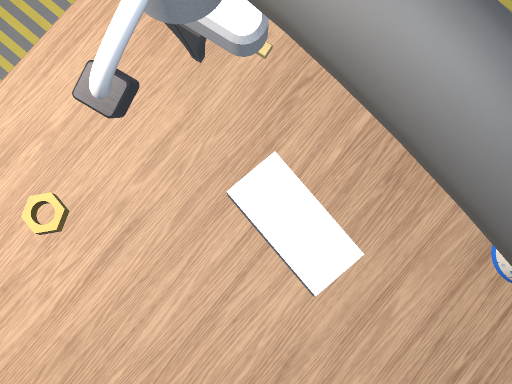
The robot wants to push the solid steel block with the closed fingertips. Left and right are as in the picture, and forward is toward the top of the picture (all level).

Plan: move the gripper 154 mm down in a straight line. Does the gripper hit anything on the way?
No
